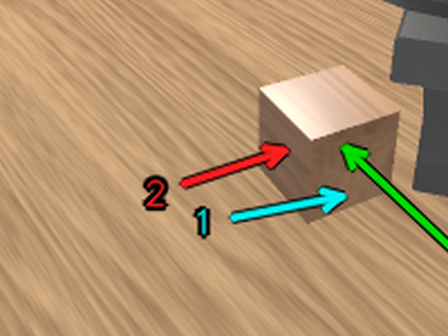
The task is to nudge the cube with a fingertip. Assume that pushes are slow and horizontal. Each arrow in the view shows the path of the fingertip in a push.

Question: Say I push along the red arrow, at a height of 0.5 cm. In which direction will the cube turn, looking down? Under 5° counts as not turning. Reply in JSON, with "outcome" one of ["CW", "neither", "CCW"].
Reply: {"outcome": "CW"}
